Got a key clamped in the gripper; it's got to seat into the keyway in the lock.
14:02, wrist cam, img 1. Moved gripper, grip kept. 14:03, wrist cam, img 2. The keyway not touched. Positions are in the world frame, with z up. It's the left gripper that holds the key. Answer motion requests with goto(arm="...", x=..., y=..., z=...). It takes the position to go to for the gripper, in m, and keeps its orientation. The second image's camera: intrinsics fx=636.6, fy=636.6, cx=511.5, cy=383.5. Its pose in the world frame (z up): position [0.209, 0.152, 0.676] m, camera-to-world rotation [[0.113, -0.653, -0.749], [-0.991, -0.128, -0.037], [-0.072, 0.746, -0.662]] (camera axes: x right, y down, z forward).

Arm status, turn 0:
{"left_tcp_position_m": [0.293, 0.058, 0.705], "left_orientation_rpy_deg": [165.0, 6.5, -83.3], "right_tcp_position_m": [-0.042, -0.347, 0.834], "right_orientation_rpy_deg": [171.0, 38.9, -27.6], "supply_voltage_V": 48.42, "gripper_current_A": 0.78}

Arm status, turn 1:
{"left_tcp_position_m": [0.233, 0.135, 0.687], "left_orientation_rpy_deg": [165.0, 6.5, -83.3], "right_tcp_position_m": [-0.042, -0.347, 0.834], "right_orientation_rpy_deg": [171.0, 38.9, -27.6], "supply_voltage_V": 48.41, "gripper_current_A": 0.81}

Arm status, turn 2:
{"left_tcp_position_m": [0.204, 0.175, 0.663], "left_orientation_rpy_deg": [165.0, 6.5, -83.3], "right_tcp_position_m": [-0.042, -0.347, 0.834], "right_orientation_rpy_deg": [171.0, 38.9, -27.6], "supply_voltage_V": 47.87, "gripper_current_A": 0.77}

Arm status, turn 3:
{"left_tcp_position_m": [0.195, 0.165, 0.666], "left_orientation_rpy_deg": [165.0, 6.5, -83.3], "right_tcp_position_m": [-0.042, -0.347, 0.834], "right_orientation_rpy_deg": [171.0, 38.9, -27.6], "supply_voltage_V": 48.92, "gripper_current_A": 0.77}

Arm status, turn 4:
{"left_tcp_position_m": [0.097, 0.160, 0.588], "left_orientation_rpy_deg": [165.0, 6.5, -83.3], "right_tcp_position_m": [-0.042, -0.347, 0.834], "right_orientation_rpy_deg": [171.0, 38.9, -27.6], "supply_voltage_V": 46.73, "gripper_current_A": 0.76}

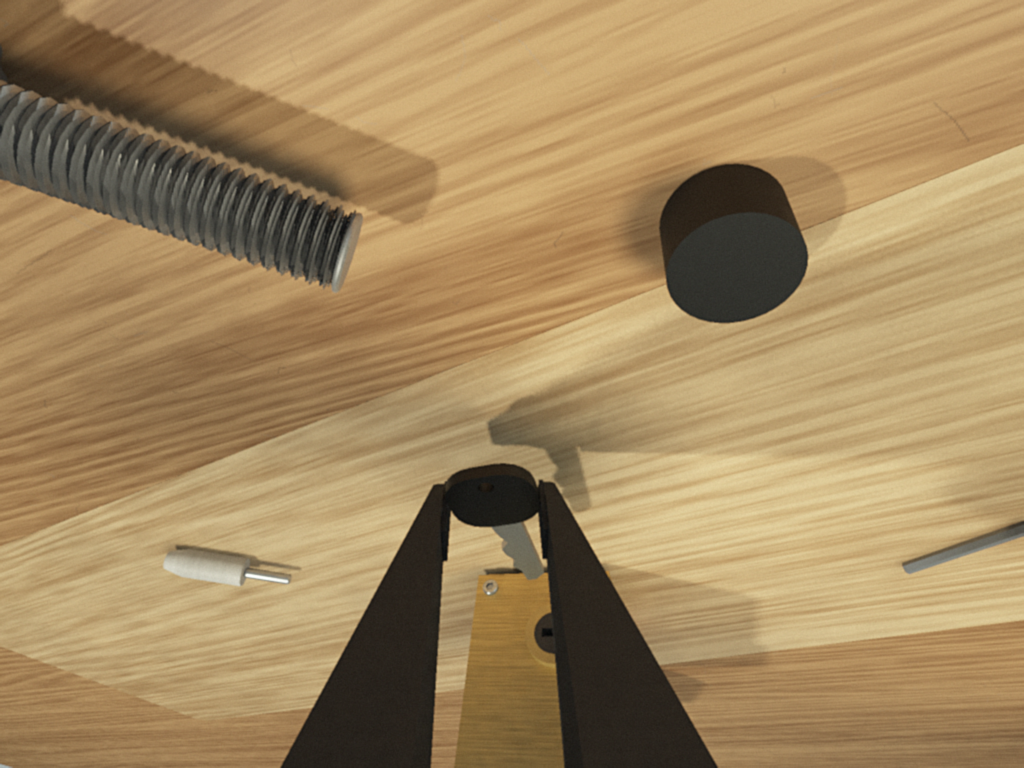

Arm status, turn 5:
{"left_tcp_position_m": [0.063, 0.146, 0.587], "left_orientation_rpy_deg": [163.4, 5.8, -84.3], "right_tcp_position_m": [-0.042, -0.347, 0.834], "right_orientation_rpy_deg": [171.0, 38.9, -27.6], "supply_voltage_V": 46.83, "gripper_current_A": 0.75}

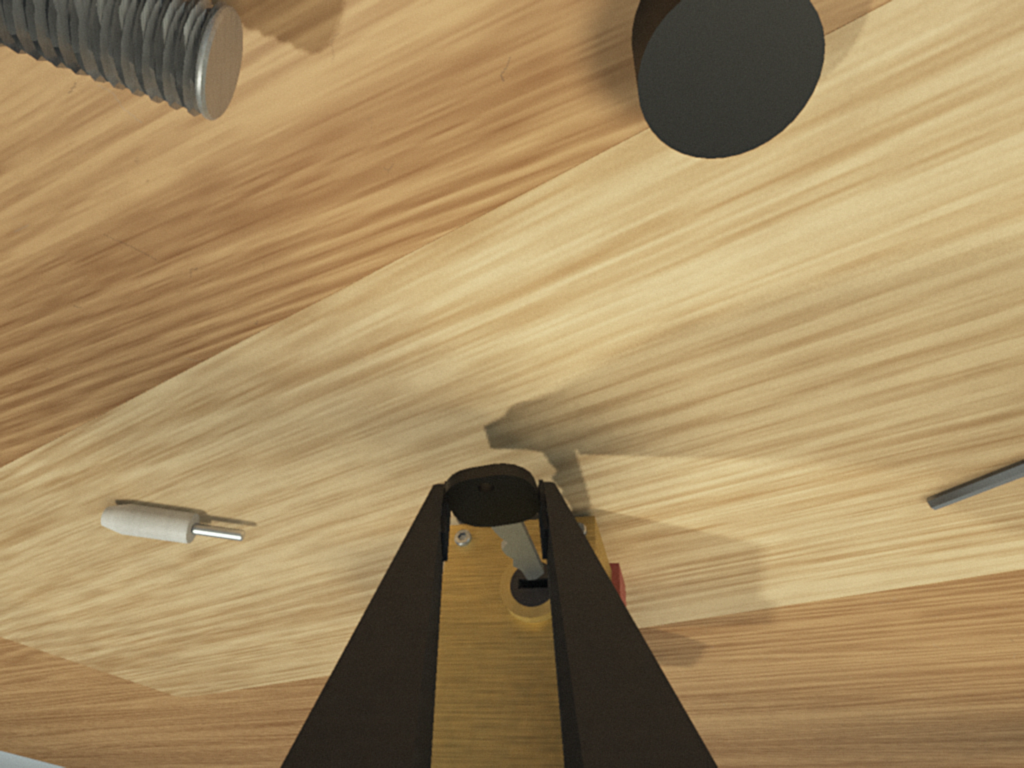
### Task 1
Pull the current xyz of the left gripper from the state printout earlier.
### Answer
[0.063, 0.146, 0.587]
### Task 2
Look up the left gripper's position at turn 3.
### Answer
[0.195, 0.165, 0.666]
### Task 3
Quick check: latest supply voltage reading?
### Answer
46.83 V
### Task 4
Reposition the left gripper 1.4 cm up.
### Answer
goto(arm="left", x=0.063, y=0.146, z=0.601)
